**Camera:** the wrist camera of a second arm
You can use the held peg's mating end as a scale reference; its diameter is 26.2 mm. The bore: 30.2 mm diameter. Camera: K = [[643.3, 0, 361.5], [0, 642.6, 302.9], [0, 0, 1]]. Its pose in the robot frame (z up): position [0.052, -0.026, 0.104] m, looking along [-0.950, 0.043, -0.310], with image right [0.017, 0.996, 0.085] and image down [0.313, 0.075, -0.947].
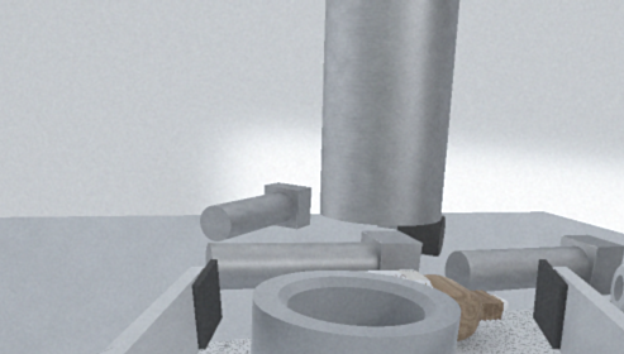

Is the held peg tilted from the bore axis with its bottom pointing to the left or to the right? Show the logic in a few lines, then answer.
Bottom at (380, 214)
30 mm back along its center line: (388, 66)
If it were straight, that would be at (394, 67)
The difference has a component of 5.4 px to the left
At about 4.96 px/mm, that's 5.4 / 4.96 = 1.1 mm
Its back end leans asin(1.1 / 30) = 2° that way, so its bottom points to the right
So: right
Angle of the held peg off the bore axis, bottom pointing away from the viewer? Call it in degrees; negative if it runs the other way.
-1
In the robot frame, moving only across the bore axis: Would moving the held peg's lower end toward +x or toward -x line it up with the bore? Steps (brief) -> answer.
Move to the right ≈ -3.3 mm, along [0.05, 1.00, 0.00]
Move away from the viewer ≈ -5.2 mm, along [-1.00, 0.05, 0.00]
x: -3.3 × 0.05 + -5.2 × -1.0 = 5.0 mm
So: +x
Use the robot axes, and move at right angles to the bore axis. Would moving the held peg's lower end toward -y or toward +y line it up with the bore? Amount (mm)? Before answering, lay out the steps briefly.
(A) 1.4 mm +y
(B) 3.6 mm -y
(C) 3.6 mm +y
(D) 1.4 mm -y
Move to the right ≈ -3.3 mm, along [0.05, 1.00, 0.00]
Move away from the viewer ≈ -5.2 mm, along [-1.00, 0.05, 0.00]
y: -3.3 × 1.0 + -5.2 × 0.05 = -3.6 mm
So: B
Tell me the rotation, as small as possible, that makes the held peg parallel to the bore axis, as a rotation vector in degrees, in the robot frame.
[-2, 1, 0]
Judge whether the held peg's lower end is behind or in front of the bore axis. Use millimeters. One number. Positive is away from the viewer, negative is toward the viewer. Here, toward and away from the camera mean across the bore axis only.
+5.2
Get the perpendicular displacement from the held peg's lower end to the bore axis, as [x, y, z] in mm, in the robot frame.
[5.0, -3.5, 0.0]
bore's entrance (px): (357, 298)
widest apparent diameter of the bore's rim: 139 px
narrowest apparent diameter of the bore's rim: 43 px
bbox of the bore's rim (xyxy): [287, 278, 426, 323]
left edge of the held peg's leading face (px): (319, 211)
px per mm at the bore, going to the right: 4.6
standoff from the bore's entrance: 17.8 mm
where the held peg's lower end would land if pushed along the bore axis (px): (372, 293)
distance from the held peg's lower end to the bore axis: 6.2 mm
